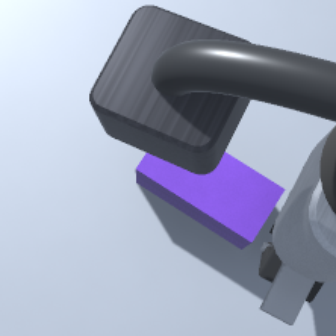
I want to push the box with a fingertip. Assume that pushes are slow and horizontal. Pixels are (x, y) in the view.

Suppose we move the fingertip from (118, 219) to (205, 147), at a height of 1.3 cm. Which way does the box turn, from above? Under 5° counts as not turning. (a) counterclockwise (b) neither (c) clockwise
c
